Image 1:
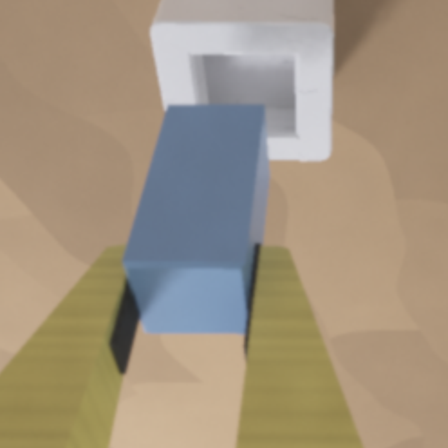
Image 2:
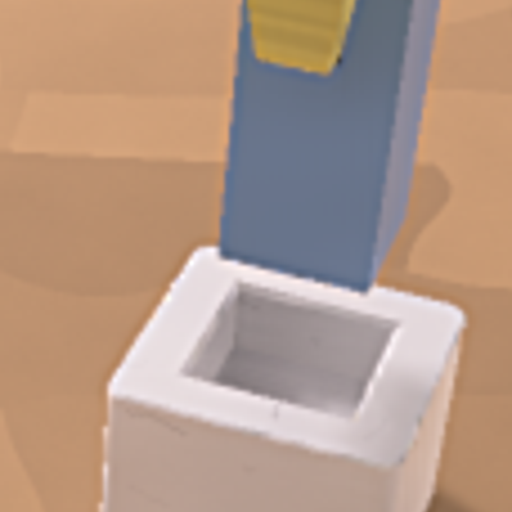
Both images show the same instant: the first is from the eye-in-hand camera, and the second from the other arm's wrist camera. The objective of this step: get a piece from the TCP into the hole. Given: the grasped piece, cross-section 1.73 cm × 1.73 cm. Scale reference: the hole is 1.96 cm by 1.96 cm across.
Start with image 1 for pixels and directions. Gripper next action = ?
Shift the piece 3.5 mm right and 0.9 mm closer to the camera. Then push it straight in.
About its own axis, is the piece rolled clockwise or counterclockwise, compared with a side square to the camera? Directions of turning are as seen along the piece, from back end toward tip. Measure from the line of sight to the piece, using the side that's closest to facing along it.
counterclockwise
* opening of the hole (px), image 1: (246, 97)
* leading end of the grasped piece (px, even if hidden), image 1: (221, 138)
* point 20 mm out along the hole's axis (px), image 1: (236, 166)
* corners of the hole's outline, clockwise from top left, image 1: (192, 55), (294, 57), (296, 135), (203, 134)
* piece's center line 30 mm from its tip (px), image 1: (198, 266)
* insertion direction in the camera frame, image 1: [0.02, -0.67, 0.75]
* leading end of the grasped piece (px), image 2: (312, 241)
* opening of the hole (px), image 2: (293, 347)
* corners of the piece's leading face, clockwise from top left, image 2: (265, 192), (397, 223), (363, 293), (224, 260)
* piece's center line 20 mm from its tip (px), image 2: (333, 83)
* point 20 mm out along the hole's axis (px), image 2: (312, 199)
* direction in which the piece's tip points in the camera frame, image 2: [-0.08, 0.78, 0.62]
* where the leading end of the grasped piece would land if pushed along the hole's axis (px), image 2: (301, 331)
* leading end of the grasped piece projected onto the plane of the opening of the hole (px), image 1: (229, 98)
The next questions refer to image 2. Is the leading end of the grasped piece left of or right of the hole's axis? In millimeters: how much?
right, 0.6 mm
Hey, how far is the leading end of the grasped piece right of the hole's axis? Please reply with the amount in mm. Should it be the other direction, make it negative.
0.6
